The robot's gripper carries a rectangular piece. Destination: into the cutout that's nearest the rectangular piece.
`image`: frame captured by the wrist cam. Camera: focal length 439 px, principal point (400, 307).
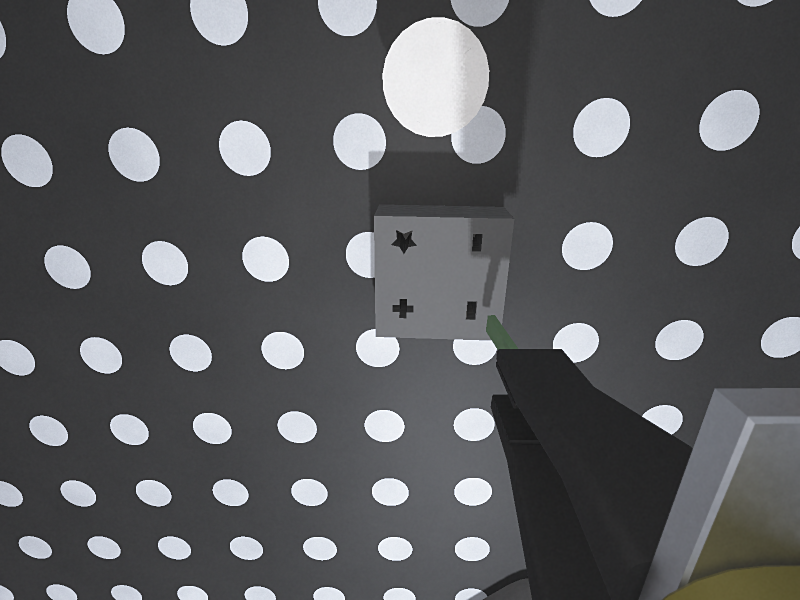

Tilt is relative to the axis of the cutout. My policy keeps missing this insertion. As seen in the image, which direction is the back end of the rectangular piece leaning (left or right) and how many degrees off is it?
Right, 10 degrees
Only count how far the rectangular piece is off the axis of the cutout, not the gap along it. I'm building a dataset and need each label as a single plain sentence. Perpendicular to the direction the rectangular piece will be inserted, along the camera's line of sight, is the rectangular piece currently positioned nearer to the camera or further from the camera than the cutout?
It is positioned further from the camera.
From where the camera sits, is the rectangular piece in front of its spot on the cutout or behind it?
behind
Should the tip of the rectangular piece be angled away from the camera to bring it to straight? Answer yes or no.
yes
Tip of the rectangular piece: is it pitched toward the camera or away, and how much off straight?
Toward, 9°
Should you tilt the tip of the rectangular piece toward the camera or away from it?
away
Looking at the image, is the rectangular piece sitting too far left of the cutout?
No
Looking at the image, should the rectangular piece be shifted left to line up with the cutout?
Yes
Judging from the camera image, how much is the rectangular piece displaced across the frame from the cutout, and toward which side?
6 mm toward the right
